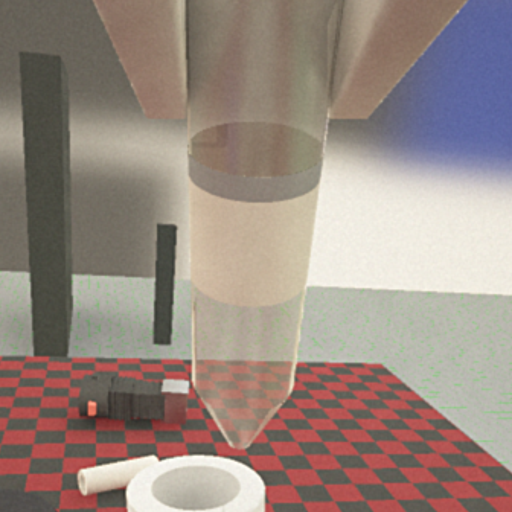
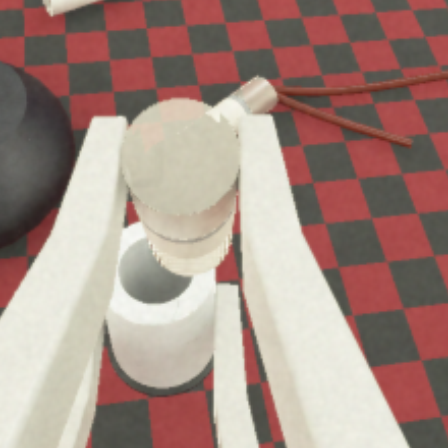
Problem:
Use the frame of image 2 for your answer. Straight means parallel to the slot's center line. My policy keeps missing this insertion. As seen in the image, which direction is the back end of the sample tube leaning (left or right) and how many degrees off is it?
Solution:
Left, 2 degrees
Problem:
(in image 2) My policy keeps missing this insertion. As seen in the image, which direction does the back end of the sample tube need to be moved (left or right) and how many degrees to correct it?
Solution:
Right, 2 degrees
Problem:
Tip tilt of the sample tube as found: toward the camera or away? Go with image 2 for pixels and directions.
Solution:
As found, the tip is tilted 21° away from the camera.
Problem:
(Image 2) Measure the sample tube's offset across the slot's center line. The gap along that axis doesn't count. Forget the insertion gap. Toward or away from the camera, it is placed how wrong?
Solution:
Too much toward the camera
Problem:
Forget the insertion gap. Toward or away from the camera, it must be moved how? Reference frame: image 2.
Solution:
Away from the camera
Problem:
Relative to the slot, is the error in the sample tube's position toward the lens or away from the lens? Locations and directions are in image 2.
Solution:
Toward the lens
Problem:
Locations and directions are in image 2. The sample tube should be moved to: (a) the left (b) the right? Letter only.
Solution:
a
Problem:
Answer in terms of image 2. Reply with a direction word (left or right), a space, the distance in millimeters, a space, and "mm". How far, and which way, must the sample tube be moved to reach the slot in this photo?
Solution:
left 8.8 mm
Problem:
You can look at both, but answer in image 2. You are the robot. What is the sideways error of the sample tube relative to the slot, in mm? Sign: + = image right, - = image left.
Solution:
+8.8 mm
